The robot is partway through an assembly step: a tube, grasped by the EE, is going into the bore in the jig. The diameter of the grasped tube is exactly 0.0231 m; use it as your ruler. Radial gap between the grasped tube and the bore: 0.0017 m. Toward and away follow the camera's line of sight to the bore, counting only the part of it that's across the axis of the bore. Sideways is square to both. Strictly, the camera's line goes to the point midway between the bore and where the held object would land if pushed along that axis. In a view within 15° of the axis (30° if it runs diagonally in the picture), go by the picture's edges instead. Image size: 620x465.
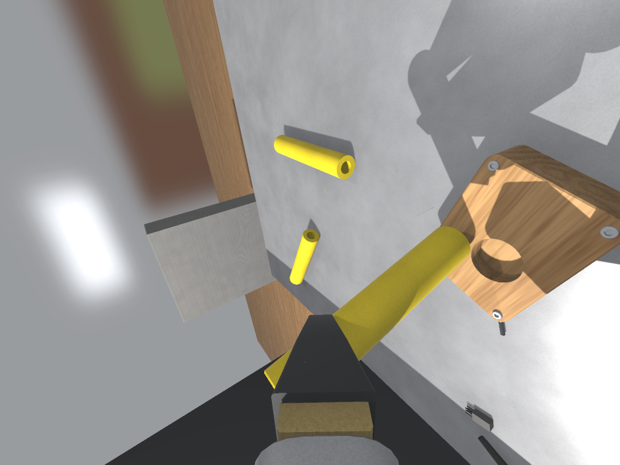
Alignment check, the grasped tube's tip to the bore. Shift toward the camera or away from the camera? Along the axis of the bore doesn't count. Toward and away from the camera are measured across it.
Toward

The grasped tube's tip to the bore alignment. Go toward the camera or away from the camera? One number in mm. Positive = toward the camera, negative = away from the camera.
7

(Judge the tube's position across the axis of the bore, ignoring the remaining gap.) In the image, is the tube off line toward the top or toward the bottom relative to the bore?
Toward the top

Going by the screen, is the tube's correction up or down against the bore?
The correction is down on the screen.

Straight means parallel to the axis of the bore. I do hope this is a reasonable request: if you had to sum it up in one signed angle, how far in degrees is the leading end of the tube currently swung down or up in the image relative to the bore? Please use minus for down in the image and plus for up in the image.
+7°

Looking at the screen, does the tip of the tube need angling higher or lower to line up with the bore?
Lower

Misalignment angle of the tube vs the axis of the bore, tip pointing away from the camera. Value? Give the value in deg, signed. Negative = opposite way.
-8

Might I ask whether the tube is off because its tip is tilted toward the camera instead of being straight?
Yes

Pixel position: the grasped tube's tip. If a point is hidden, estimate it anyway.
(450, 243)

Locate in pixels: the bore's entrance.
(495, 260)

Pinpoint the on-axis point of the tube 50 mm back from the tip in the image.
(396, 291)

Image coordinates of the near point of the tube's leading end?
(462, 234)

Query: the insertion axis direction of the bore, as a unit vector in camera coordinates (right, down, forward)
[0.82, -0.33, 0.46]

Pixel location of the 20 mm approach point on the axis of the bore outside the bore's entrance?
(476, 275)

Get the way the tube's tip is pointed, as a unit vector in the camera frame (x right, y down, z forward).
[0.78, -0.49, 0.39]

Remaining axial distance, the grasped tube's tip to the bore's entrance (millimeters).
9 mm

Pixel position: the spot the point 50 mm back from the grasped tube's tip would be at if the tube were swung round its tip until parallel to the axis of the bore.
(394, 276)

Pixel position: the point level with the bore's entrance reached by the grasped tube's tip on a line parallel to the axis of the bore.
(459, 238)

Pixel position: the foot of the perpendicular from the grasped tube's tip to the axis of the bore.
(487, 266)
